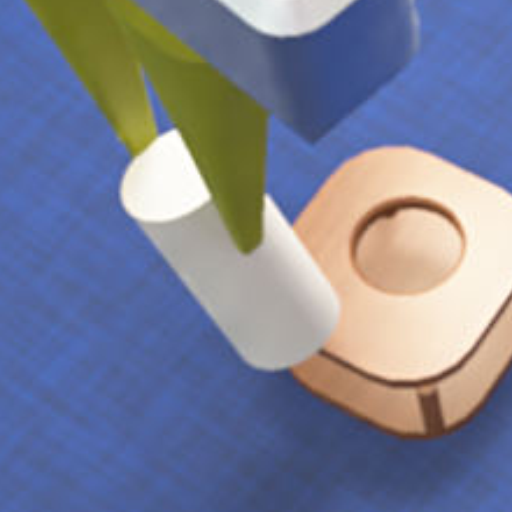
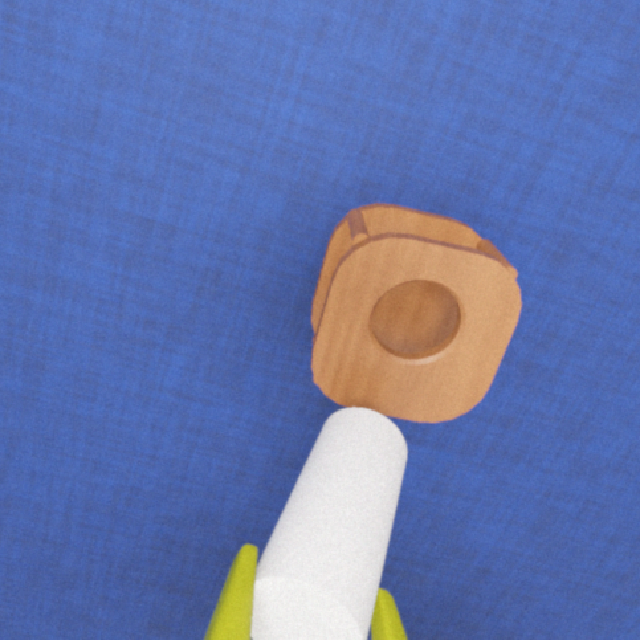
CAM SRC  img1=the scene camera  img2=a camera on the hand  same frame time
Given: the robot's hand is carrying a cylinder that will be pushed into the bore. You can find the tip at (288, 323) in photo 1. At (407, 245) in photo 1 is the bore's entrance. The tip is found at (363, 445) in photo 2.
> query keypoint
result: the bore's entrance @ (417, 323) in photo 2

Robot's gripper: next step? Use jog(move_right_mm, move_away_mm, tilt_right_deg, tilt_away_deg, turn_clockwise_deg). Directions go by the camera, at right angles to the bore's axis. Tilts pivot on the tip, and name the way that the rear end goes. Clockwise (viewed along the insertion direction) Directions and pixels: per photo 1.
jog(30.9, 19.7, 14, -13, 0)
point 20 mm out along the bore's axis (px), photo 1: (398, 199)
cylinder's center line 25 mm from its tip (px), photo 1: (238, 256)
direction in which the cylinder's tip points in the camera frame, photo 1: [0.29, 0.59, 0.75]
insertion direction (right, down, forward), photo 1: [0.00, 0.50, 0.86]
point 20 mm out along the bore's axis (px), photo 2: (432, 364)
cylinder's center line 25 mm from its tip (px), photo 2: (339, 513)
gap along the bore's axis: 11 mm
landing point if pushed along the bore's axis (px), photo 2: (359, 418)
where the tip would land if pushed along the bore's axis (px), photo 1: (296, 348)
